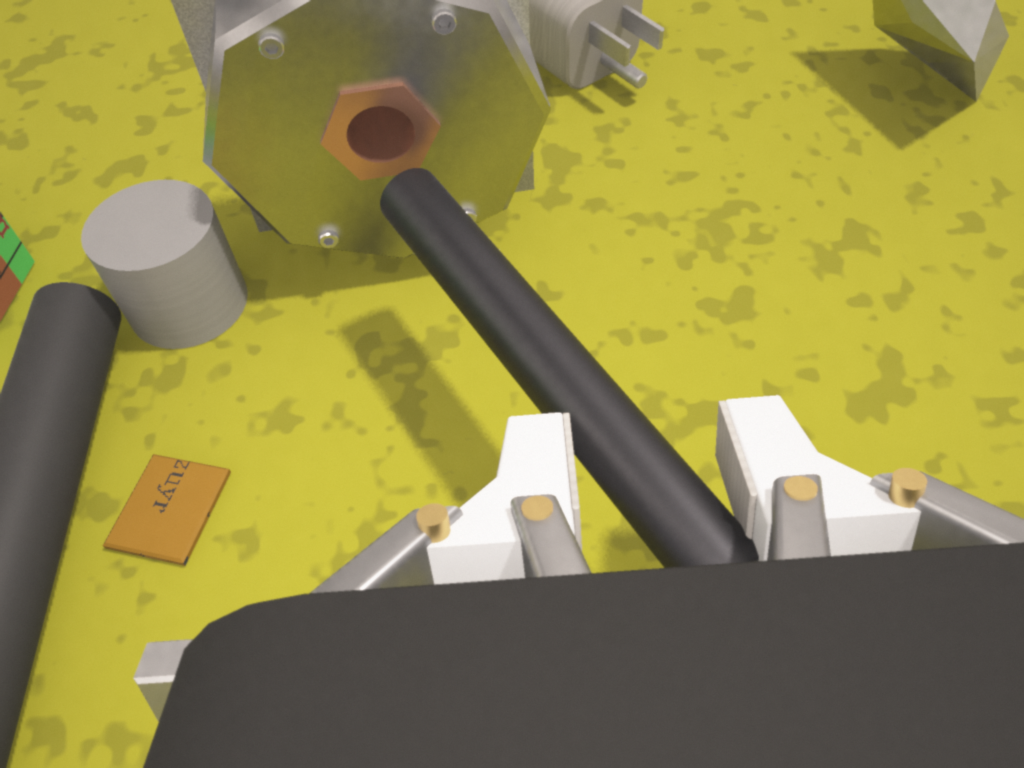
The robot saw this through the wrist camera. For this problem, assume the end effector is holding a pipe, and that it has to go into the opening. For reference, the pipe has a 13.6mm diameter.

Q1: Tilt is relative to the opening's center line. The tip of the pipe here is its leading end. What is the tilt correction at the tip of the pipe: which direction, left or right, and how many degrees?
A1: Right, 22°
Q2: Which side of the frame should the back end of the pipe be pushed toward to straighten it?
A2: Left
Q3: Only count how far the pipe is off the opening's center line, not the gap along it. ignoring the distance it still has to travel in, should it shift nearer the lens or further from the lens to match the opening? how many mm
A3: nearer the lens, 7.3 mm
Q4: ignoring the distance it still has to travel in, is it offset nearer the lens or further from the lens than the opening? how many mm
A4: further from the lens, 7.3 mm
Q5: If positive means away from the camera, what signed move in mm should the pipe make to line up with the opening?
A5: -7.3 mm
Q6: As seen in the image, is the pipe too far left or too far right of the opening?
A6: Too far right
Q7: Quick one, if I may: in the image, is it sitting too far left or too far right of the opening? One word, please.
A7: right
